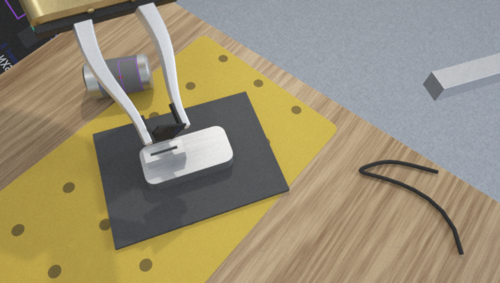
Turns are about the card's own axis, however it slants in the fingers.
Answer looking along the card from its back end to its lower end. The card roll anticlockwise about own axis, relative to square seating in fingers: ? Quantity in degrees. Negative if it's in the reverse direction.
-14
